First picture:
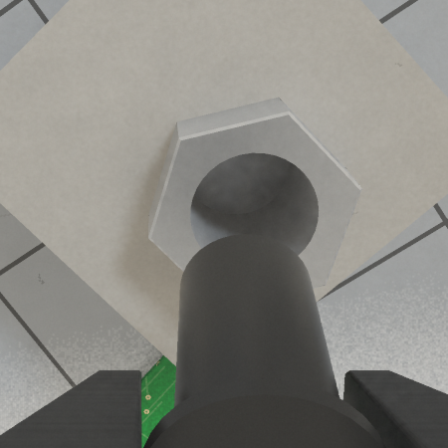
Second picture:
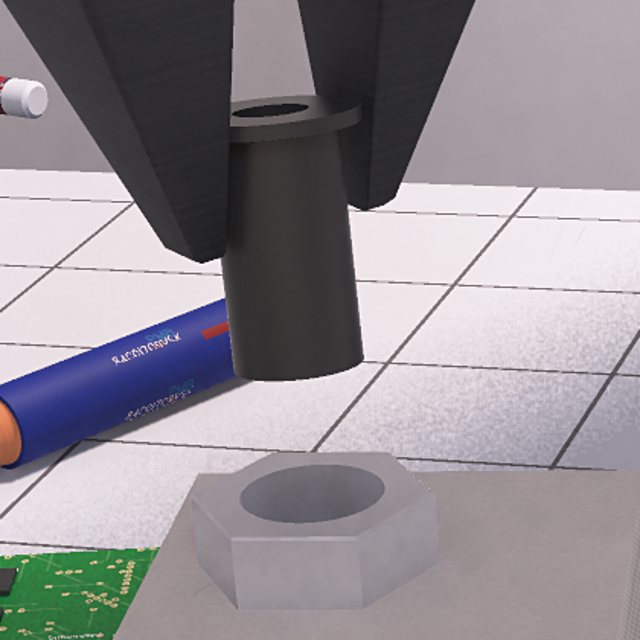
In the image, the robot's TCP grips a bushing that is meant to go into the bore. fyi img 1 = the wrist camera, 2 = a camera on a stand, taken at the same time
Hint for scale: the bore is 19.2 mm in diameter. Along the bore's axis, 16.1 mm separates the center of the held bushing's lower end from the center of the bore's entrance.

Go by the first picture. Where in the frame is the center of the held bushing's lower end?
[245, 291]

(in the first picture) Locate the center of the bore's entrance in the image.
[254, 214]

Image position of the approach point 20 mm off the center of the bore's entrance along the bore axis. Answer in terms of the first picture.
[274, 271]

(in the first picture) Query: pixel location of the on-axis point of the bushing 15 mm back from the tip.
[252, 365]

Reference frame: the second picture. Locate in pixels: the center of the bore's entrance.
[312, 493]

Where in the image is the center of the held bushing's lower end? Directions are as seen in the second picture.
[299, 364]

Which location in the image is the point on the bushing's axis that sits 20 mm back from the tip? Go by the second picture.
[282, 215]

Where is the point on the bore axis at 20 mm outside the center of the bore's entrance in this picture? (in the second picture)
[299, 351]

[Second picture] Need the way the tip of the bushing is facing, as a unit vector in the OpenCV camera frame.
[0.08, 0.95, 0.30]

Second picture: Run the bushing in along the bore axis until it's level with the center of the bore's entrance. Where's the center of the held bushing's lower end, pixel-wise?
[309, 476]

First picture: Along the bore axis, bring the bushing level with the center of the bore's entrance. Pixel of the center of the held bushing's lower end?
[233, 243]

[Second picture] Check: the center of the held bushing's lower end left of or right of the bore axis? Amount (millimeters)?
0 mm

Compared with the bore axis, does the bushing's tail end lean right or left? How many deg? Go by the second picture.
1° left

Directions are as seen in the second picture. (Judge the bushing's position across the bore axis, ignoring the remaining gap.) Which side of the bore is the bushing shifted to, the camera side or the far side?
The far side, 6 mm.

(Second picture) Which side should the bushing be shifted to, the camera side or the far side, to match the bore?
The camera side, 6 mm.

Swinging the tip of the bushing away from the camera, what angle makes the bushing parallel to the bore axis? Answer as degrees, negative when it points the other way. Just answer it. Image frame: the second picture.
7

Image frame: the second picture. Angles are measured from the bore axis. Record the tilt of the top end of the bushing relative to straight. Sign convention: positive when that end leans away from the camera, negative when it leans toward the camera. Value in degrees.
7°

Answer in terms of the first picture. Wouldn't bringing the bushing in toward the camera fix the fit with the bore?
Yes

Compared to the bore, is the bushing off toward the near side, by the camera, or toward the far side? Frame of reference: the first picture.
Toward the far side, 4 mm.

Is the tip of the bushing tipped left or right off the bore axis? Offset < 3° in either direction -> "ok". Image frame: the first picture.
right

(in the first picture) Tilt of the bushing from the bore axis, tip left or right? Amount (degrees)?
5° right

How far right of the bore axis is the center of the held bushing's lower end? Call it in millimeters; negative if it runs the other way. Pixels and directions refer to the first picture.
-4
